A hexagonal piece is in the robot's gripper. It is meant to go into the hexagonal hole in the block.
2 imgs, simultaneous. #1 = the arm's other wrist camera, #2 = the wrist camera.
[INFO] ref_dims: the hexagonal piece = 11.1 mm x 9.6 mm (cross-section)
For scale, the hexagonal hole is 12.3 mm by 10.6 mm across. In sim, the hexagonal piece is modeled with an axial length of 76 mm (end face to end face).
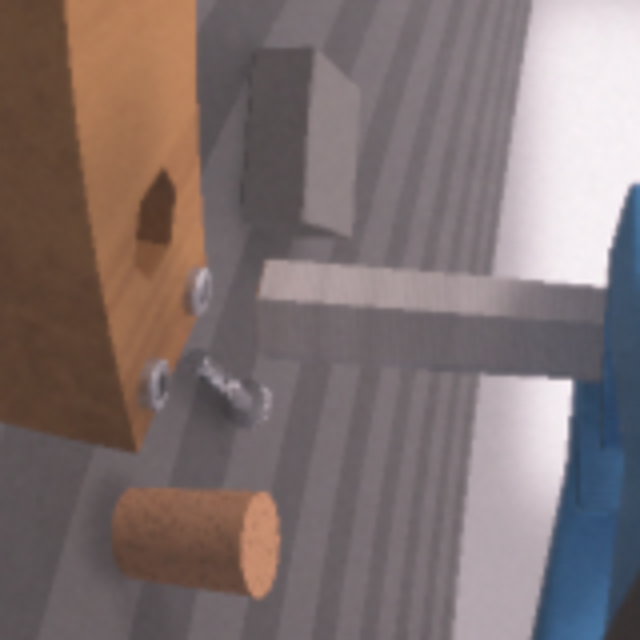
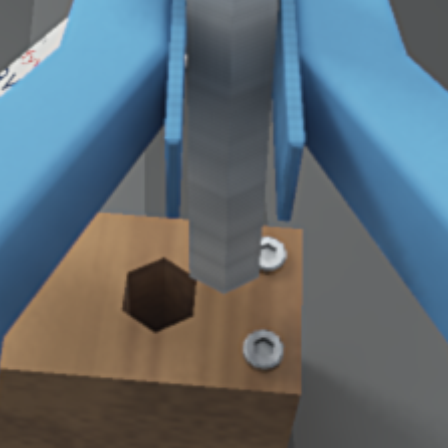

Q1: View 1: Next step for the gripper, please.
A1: Tilt the hexagonal piece's back end 6° toward the bottom of the picture and 3° toward the viewer, pivoting on its tip. Turn it 4° clockwise, as seen from its back end. Move the hexagonal piece 7 mm toward the top of the picture and 6 mm toward the viewer. Then push it straight in.
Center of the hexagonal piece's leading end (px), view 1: (262, 309)
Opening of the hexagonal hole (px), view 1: (156, 225)
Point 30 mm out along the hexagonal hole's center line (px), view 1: (439, 275)
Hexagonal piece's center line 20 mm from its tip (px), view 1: (446, 323)
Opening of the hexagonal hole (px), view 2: (159, 294)
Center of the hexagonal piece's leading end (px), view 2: (224, 261)
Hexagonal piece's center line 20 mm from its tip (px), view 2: (226, 167)
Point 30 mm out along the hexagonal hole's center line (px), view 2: (157, 182)
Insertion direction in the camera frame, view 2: [-0.03, 0.69, 0.73]
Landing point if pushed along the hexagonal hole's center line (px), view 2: (220, 299)
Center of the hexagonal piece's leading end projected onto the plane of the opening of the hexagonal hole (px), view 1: (163, 291)

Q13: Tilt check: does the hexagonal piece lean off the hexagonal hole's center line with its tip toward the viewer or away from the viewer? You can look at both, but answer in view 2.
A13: Toward

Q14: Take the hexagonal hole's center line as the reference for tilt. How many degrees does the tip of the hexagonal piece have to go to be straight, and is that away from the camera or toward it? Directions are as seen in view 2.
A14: 6°, away from the camera
